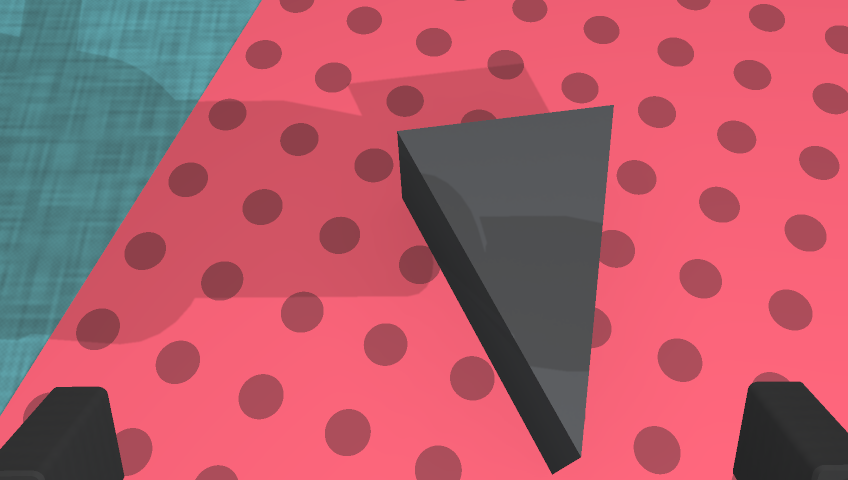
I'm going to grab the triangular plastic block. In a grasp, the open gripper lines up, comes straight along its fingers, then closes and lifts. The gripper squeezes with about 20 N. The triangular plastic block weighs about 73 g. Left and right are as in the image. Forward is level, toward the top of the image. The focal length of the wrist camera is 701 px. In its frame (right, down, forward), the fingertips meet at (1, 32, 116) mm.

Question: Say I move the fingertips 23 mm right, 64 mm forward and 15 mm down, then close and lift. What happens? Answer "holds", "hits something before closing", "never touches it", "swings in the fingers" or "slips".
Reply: never touches it
